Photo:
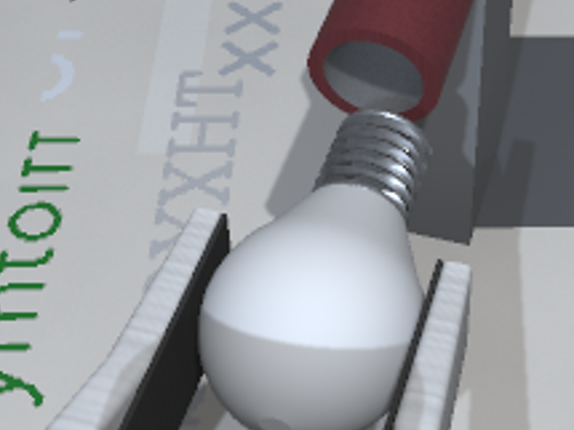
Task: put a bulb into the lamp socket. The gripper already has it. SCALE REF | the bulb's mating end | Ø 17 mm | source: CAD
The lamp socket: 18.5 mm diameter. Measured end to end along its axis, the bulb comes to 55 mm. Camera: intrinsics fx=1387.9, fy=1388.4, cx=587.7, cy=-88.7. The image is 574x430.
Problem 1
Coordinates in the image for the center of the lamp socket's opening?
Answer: [373, 78]
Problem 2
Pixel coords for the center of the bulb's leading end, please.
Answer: [385, 139]
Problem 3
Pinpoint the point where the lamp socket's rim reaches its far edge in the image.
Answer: [361, 108]
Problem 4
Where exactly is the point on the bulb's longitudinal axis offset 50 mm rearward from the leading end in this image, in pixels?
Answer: [286, 398]
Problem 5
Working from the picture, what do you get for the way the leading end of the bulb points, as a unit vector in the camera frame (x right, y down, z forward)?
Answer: [0.18, -0.63, 0.75]
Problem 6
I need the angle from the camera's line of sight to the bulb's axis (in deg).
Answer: 52.4 deg
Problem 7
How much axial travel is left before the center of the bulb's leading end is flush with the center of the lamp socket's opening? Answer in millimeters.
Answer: 11.1 mm
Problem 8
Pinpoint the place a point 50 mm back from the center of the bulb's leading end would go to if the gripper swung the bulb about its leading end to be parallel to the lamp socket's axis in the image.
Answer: [286, 398]
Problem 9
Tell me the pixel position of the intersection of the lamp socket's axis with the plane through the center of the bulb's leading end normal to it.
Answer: [354, 124]
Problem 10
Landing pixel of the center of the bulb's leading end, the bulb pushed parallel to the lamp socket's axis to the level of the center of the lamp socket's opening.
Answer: [403, 93]
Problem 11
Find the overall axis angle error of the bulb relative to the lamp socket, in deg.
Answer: 0.0 deg
